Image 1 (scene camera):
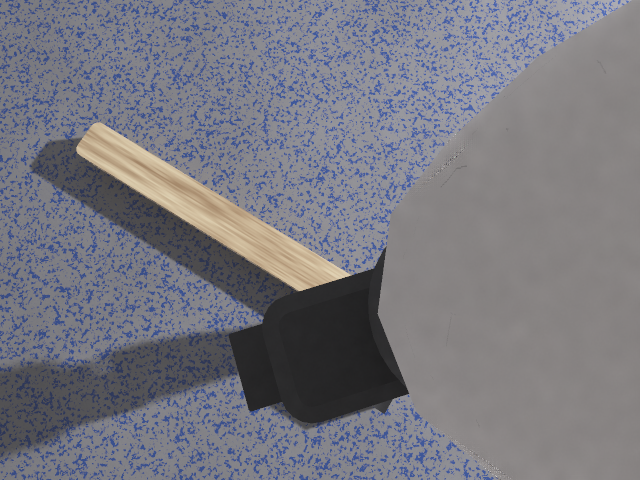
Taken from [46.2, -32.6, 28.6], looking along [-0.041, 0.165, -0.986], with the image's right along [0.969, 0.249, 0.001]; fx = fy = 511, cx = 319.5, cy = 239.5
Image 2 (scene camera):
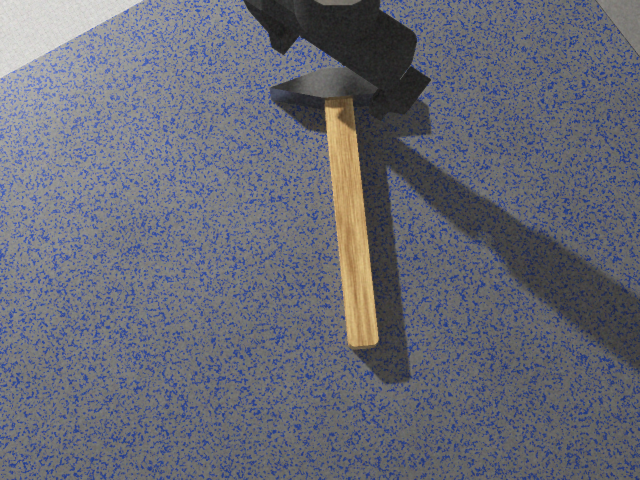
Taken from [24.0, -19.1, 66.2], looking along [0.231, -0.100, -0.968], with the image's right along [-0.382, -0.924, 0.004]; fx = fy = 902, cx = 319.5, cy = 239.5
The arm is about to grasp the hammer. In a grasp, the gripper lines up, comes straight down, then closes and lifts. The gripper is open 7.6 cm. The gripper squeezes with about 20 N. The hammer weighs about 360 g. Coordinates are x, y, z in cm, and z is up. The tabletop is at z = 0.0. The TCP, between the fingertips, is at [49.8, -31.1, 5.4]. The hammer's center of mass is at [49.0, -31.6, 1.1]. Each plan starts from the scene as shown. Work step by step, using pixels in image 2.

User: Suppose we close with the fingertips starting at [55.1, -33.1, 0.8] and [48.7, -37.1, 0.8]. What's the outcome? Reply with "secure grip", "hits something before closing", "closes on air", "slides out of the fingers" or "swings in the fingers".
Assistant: Open fingertips: [329, 33] and [407, 85]
Their height above the table: 0.8 cm
Way in: clear.
The fingers overlap it by 1.6 cm from their tips.
They meet a corner or a slope.
That's too steep for friction to hold.
Answer: slides out of the fingers

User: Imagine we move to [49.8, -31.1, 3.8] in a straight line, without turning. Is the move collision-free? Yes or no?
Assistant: Path of the gripper's tip: [333, 73] to [333, 83]
Height above the table: 5.4 cm to 3.8 cm
Nothing is in the way.
Answer: Yes

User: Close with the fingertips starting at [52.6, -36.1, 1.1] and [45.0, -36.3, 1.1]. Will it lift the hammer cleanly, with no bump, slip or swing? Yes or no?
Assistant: Open fingertips: [377, 45] and [419, 127]
Their height above the table: 1.1 cm
Way in: clear.
The fingers overlap it by 1.3 cm from their tips.
They only catch its edge, so the first finger pushes it aside.
Answer: No

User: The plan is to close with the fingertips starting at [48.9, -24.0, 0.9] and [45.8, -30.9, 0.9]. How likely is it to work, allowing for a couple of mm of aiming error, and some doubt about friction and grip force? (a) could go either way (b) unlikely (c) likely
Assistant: Open fingertips: [251, 141] and [350, 143]
Their height above the table: 0.9 cm
Way in: a finger hits the hammer at [353, 152].
Answer: b

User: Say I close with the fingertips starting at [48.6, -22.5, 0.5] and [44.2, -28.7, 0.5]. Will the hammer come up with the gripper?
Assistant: Open fingertips: [235, 152] and [331, 174]
Their height above the table: 0.5 cm
Way in: a finger hits the hammer at [332, 177].
Answer: No

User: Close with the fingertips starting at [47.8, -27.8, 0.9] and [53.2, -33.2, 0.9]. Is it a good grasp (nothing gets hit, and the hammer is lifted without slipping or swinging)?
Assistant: Open fingertips: [303, 135] and [340, 52]
Their height above the table: 0.9 cm
Way in: clear.
The fingers overlap it by 1.5 cm from their tips.
Width at the pads: 3.5 cm
Once gripped, the pads press on it about 10° from head-on.
Weight: about 360 g
Center of mass: [342, 103], 1.7 cm horizontally from the middle of where it's gripped
The pads can hold that.
Answer: Yes.

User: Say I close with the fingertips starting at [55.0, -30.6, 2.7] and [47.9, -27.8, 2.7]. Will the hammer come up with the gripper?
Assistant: Open fingertips: [300, 34] and [302, 125]
Their height above the table: 2.7 cm
Way in: clear.
Between the pads: nothing. They close 0.3 cm short of it.
Answer: No.
